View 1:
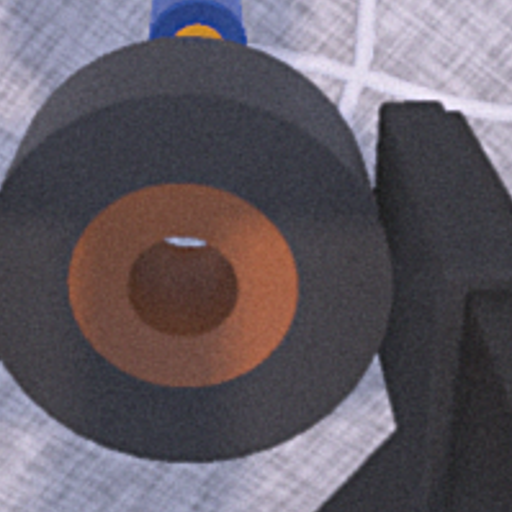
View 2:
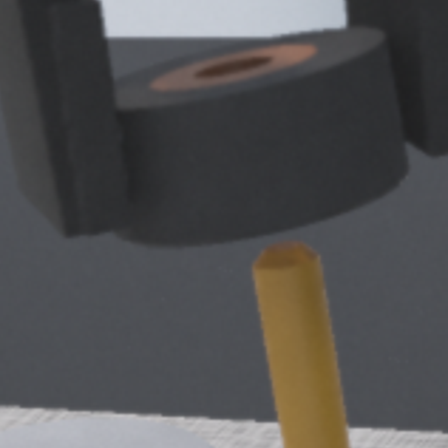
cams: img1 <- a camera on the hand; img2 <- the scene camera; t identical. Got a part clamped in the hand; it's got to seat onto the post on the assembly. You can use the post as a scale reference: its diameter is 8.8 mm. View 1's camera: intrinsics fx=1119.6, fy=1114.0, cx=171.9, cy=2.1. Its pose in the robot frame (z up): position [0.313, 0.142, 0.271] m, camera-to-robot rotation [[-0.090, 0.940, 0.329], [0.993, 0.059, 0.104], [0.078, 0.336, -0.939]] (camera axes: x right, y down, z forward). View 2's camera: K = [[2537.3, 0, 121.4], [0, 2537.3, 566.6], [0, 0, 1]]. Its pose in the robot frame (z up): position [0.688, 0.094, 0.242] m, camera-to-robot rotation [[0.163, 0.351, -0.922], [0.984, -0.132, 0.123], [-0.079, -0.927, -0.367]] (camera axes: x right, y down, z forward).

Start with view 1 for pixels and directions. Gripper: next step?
Swing the part's back end 2 degrees right, pivoting on its leading end. Shift the part 1.4 mm right and 1.8 mm away from the camera. Then slide it straight on.
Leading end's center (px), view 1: [189, 203]
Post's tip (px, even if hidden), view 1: [201, 195]
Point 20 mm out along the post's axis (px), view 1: [204, 285]
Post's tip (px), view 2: [283, 245]
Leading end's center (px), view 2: [261, 203]
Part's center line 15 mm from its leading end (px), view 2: [237, 89]
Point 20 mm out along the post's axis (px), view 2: [257, 92]
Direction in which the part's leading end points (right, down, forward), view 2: [0.22, 0.92, 0.33]
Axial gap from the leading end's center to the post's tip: 5.6 mm
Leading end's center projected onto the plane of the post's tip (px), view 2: [268, 246]
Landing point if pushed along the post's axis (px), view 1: [189, 181]
